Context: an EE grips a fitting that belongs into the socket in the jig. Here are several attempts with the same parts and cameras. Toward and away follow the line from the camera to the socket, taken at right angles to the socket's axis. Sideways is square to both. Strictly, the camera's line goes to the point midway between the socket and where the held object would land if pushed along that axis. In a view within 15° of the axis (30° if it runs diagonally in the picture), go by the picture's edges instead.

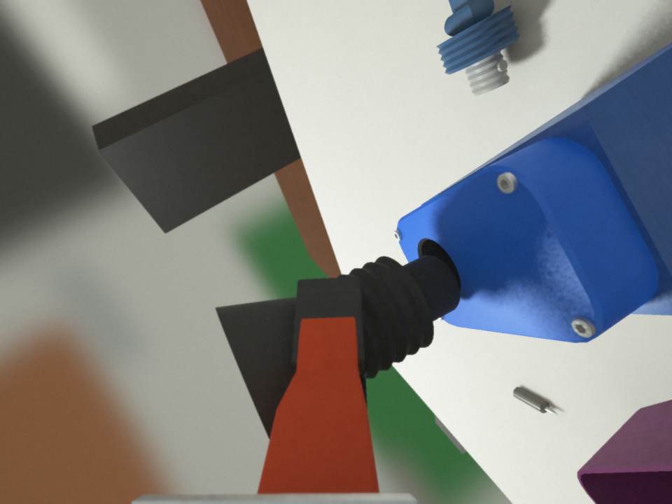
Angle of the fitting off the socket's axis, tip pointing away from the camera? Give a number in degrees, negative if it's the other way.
6

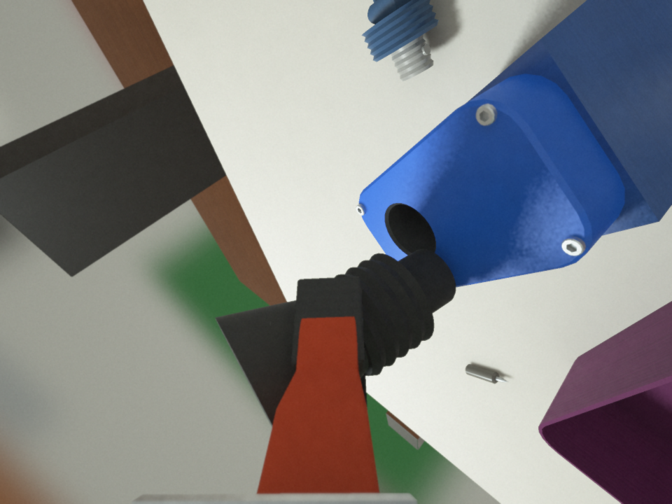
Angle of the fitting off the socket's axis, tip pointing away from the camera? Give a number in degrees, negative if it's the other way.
-2
